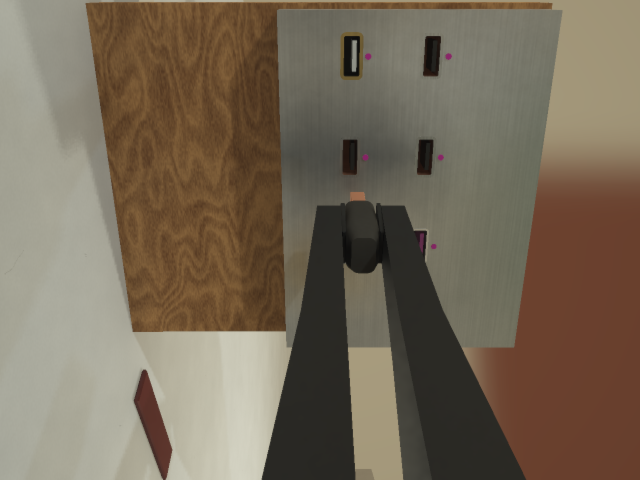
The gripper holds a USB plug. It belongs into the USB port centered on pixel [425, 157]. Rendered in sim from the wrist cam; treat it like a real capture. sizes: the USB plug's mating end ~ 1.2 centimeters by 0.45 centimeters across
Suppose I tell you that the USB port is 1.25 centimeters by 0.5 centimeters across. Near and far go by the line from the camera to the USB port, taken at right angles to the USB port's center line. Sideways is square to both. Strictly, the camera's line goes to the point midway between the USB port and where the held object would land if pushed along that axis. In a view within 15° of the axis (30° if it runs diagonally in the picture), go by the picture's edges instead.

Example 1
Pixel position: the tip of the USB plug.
(356, 209)
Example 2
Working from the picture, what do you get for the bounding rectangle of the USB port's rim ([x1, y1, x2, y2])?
[416, 139, 433, 174]
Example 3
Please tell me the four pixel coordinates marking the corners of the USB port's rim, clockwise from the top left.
(418, 139), (433, 139), (431, 174), (416, 174)
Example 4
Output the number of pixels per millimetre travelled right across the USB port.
3.0
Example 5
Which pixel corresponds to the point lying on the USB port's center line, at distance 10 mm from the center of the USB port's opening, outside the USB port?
(430, 165)
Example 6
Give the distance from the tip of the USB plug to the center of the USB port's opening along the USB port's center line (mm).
15 mm
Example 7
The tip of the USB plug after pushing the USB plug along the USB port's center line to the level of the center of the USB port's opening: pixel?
(354, 194)
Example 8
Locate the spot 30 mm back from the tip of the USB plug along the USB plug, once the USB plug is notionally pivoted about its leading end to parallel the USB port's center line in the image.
(362, 245)
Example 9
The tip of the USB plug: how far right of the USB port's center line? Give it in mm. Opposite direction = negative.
-27
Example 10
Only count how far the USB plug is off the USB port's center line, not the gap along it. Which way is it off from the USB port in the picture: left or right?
Left
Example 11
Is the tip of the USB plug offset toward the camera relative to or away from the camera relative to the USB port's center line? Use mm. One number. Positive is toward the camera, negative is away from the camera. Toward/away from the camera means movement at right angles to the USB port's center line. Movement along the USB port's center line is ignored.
-4
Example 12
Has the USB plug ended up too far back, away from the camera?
Yes
